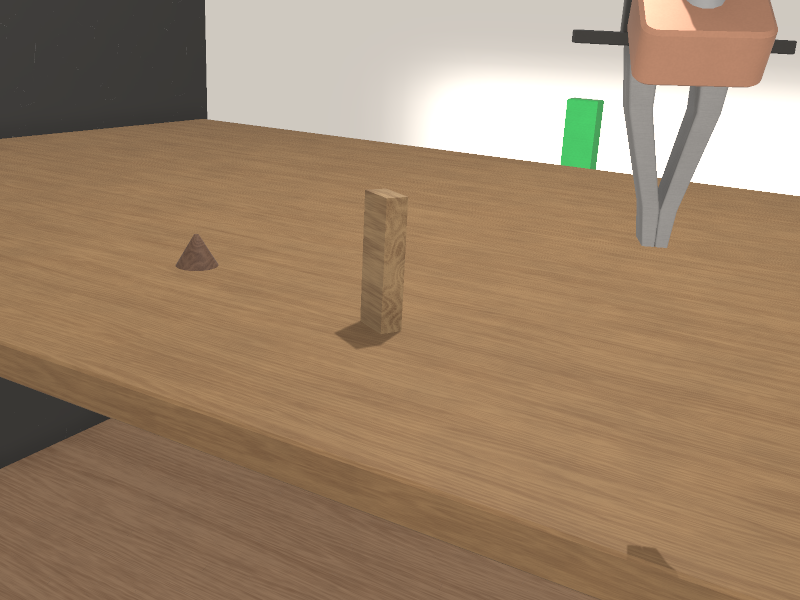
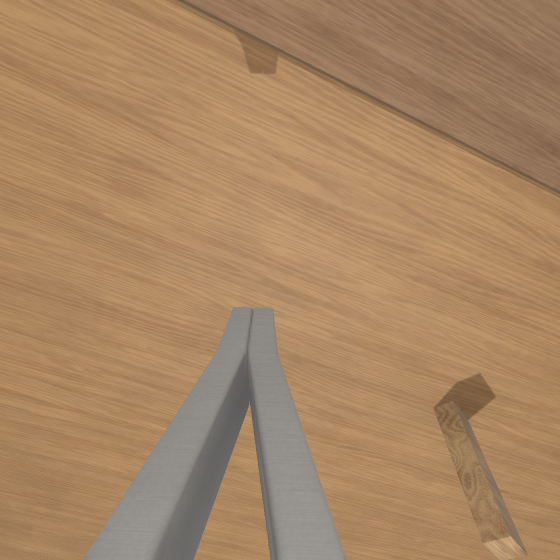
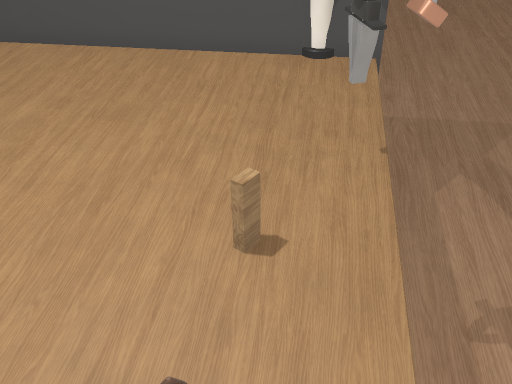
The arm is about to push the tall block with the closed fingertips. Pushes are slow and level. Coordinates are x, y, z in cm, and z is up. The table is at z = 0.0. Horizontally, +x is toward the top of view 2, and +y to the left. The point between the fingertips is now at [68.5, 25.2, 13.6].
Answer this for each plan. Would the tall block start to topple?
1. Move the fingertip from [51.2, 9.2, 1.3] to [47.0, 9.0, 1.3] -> No
